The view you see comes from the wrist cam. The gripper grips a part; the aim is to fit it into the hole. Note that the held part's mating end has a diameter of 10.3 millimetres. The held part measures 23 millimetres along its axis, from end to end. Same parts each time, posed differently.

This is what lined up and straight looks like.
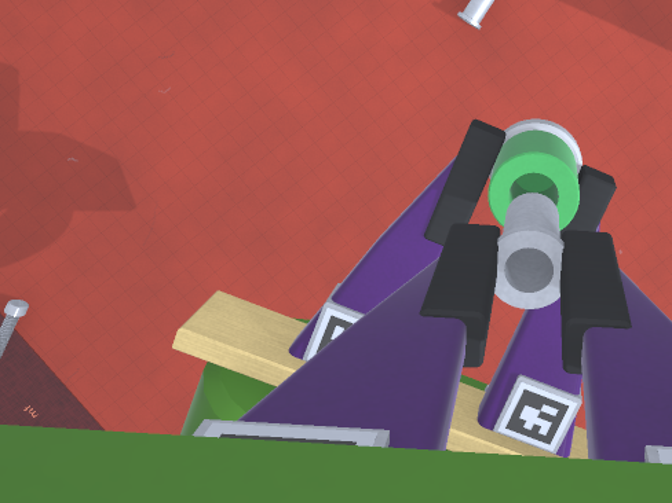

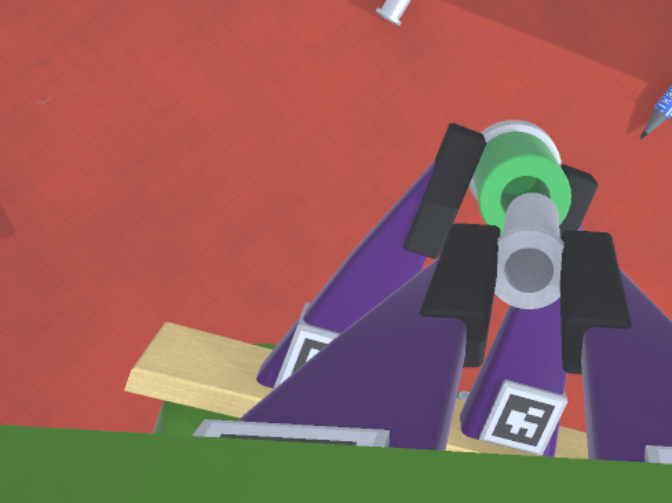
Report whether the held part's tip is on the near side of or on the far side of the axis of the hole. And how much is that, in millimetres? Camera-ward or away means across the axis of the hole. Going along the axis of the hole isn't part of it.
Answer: 0.0 mm
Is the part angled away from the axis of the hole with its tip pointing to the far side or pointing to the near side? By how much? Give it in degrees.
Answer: far side, 3.9°
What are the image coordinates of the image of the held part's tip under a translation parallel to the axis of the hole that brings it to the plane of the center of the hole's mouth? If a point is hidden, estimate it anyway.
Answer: (525, 199)
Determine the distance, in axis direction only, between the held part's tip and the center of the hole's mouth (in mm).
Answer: 9.8 mm

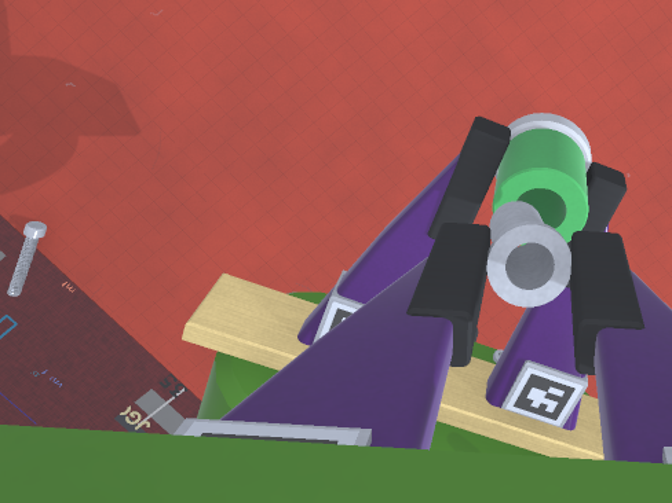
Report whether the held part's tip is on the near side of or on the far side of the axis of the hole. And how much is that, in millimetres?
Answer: far side, 0.4 mm
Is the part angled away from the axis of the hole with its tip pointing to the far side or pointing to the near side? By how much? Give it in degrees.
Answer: far side, 17.8°
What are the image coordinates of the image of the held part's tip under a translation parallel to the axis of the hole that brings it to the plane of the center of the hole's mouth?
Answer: (517, 210)
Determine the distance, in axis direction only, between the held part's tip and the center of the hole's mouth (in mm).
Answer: 5.8 mm

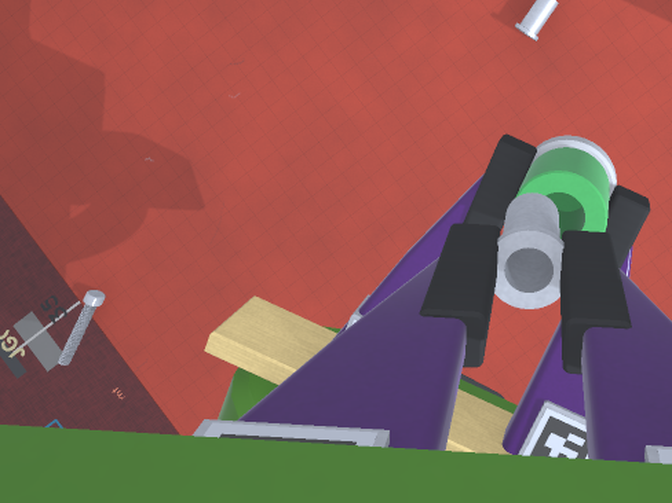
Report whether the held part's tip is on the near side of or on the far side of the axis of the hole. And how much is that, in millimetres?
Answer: near side, 0.5 mm
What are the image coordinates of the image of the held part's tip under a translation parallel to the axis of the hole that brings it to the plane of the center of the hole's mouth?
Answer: (536, 207)
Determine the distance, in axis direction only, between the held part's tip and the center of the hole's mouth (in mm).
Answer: 6.0 mm

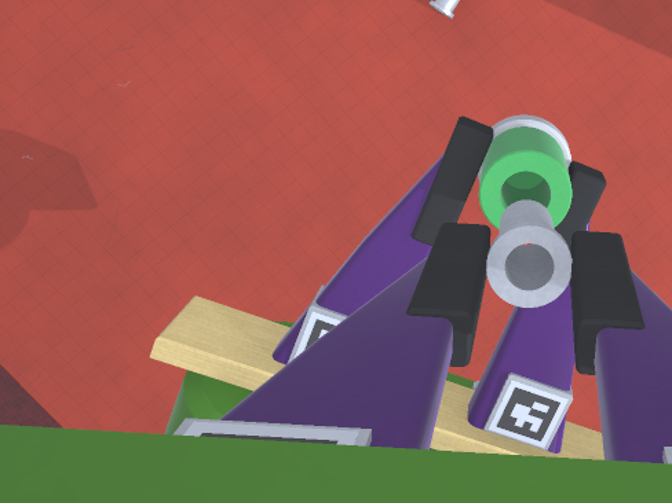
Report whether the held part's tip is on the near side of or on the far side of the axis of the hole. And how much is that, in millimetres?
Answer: far side, 2.3 mm
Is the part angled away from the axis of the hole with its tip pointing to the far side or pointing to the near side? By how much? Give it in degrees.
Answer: far side, 6.7°
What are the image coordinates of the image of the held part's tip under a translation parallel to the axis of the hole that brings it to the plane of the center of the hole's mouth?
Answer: (525, 205)
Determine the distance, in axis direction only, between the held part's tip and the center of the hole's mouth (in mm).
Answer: 10.1 mm

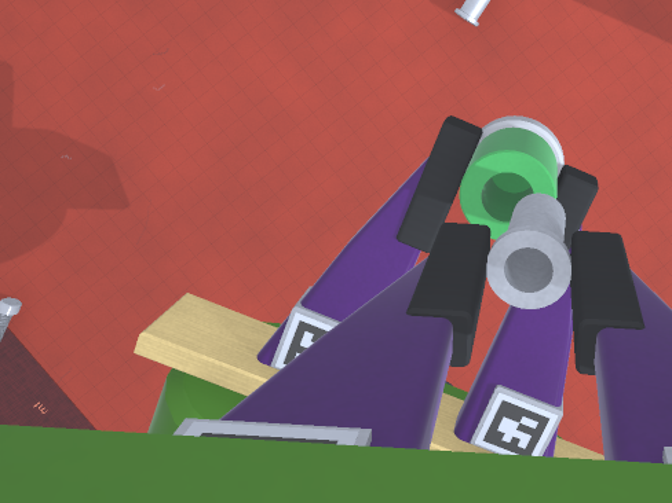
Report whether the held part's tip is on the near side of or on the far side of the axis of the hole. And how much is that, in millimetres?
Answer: far side, 1.7 mm
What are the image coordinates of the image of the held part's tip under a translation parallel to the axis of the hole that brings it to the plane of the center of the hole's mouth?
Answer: (539, 210)
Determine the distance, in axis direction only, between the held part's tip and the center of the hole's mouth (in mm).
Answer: 4.1 mm

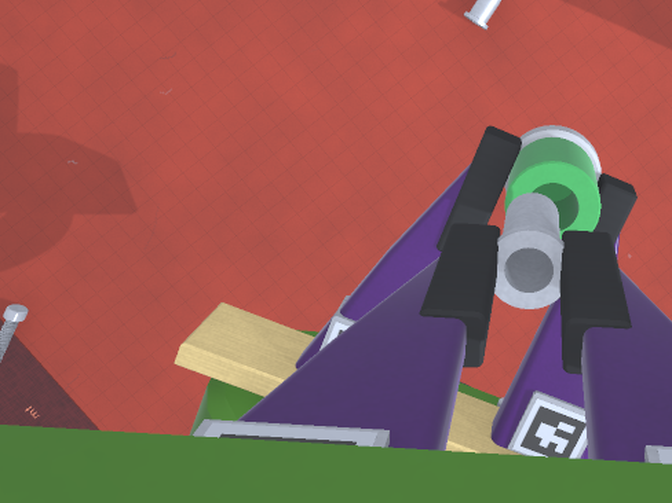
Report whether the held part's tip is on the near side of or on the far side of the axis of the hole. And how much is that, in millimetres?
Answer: far side, 0.1 mm
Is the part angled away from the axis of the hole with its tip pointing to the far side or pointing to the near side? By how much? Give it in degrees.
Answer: far side, 0.1°
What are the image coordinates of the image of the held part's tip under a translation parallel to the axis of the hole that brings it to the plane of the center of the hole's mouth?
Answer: (533, 207)
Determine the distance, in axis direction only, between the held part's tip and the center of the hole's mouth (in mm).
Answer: 5.4 mm
